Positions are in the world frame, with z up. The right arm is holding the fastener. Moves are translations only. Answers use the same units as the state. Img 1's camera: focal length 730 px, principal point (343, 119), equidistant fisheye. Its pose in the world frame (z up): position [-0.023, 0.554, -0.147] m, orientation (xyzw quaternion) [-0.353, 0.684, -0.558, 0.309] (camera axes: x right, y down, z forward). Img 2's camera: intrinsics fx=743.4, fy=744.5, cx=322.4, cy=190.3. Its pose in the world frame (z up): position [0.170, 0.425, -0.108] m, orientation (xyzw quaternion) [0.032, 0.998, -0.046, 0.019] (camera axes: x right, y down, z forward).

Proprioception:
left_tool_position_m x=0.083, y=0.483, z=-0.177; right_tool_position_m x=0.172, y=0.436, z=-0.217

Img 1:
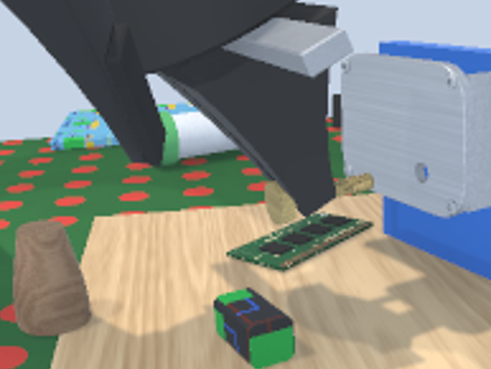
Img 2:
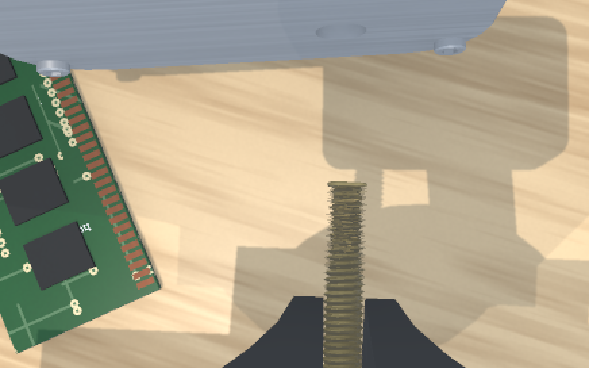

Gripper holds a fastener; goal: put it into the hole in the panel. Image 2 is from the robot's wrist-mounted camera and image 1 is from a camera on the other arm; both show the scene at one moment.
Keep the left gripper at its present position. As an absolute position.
x=0.083, y=0.483, z=-0.177
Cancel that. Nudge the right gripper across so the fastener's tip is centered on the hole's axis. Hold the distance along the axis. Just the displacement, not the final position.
x=0.000, y=0.000, z=-0.001
